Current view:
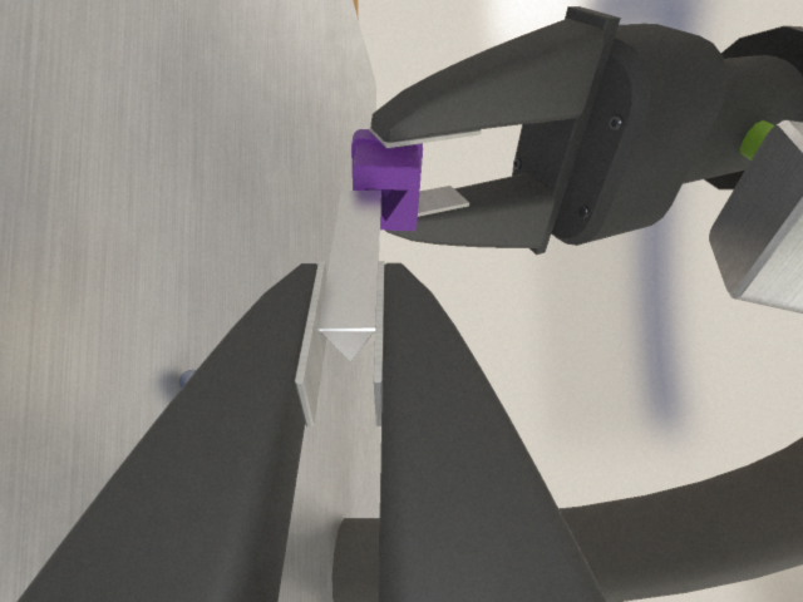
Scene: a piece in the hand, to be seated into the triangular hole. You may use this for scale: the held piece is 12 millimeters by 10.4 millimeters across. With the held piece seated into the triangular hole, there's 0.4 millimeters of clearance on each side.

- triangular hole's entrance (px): (386, 200)
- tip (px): (362, 200)
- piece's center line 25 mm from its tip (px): (357, 248)
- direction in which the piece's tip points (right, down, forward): [-0.02, -0.67, 0.74]
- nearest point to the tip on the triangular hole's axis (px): (386, 203)
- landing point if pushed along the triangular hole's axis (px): (362, 197)
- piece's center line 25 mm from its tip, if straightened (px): (357, 248)
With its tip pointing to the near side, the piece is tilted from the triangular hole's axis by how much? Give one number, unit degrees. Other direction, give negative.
0
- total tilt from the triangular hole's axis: 0 degrees
